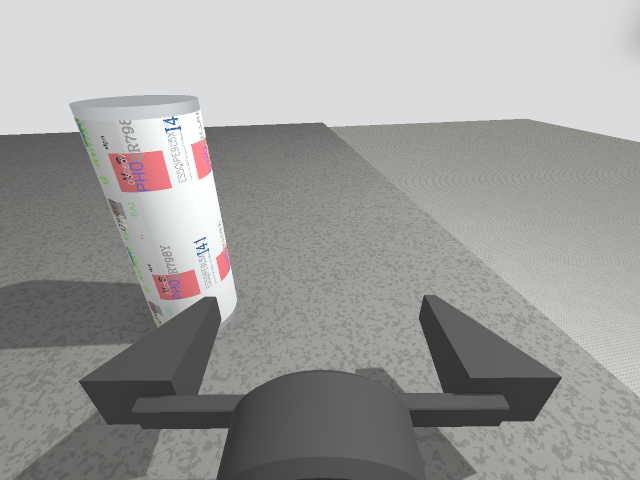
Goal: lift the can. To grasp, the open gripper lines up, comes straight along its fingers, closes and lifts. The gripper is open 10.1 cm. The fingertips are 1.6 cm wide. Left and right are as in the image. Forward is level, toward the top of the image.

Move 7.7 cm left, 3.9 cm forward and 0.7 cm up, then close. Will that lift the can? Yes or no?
Yes
